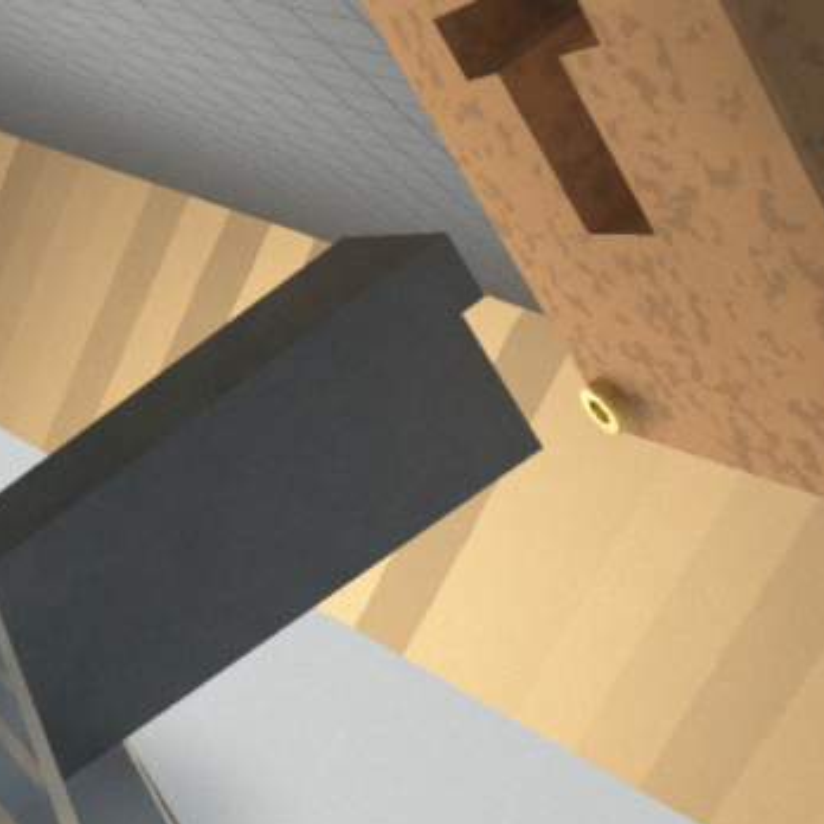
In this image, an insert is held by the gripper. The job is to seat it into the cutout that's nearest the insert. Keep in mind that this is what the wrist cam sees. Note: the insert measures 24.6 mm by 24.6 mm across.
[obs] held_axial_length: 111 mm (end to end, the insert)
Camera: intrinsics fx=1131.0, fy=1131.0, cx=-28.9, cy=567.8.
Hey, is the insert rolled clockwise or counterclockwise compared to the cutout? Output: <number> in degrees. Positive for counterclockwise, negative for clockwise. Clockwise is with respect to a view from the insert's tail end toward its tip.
0

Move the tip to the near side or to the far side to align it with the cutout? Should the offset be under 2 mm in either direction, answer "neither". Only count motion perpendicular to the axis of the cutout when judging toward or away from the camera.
Near side

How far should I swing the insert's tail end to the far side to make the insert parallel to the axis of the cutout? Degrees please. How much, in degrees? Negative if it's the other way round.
3

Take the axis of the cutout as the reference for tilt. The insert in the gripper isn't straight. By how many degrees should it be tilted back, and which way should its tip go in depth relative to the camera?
3°, tip toward the camera

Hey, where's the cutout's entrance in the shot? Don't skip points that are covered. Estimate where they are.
[555, 118]

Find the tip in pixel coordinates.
[453, 339]

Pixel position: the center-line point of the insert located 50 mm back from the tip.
[40, 635]

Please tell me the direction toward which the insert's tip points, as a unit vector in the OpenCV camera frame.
[0.80, -0.59, -0.13]

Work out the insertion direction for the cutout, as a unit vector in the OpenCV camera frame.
[0.80, -0.57, -0.18]

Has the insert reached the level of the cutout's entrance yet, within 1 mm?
No

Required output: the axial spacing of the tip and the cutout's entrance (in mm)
16 mm

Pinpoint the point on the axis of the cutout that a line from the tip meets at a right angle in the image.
[400, 230]

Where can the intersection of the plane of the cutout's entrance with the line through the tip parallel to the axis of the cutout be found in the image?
[600, 237]

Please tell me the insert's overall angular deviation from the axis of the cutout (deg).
3 deg
